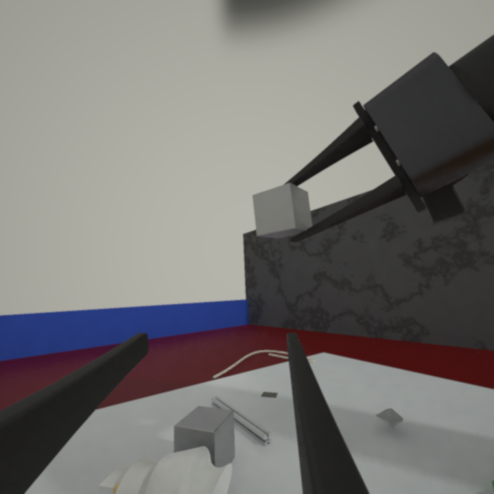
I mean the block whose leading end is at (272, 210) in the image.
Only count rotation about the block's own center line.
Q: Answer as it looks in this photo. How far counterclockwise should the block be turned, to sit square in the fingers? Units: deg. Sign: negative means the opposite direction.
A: 17.6
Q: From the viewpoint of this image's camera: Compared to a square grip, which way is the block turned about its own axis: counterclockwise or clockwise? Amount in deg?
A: 17.6° clockwise
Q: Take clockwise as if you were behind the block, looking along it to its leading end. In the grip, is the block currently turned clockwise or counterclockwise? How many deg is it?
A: 17.6° counterclockwise
